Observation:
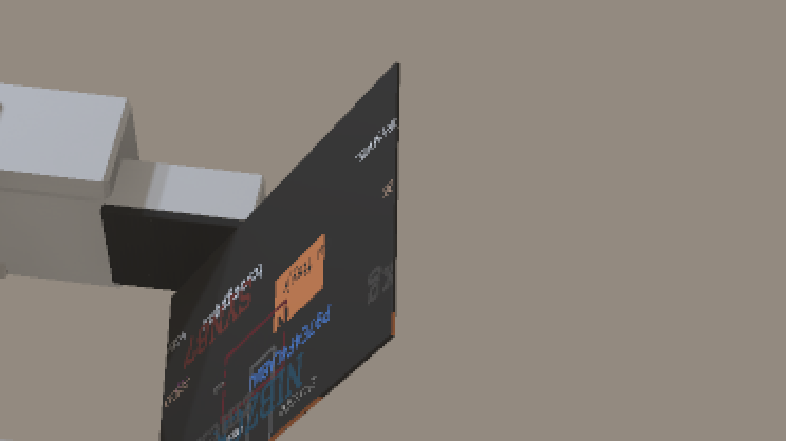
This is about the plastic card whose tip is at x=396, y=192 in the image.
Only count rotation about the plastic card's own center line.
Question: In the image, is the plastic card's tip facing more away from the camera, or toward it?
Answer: toward

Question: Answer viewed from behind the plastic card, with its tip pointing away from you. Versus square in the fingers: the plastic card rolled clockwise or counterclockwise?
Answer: clockwise
